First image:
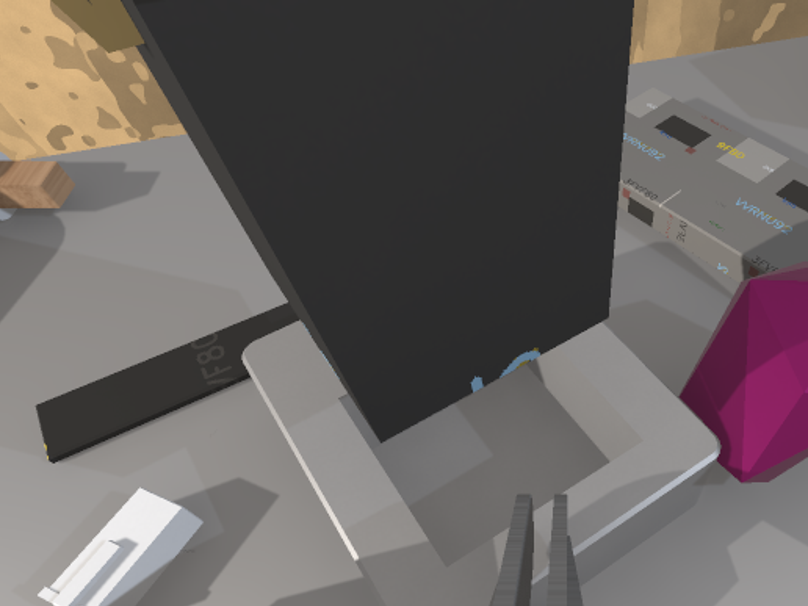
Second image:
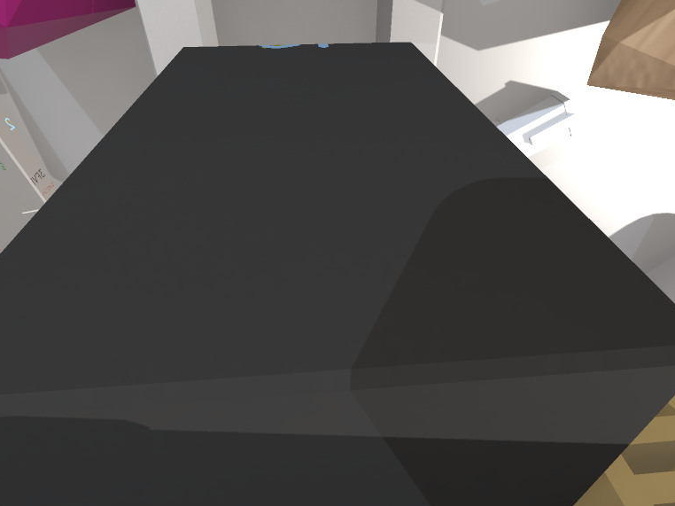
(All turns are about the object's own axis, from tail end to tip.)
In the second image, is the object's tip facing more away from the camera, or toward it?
Away
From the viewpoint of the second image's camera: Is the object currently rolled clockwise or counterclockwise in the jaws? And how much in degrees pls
0°
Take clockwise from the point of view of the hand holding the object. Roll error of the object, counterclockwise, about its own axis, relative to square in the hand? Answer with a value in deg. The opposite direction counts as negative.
0
